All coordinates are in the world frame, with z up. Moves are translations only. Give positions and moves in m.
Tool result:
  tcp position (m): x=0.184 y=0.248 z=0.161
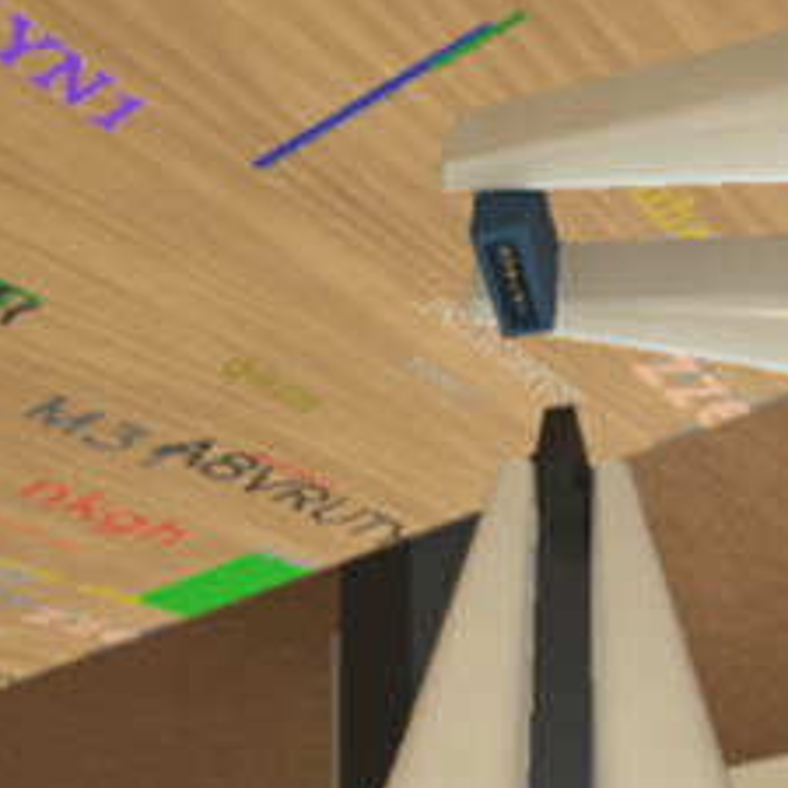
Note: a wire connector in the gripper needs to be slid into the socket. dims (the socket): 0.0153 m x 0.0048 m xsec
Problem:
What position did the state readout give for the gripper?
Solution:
x=0.184 y=0.248 z=0.161
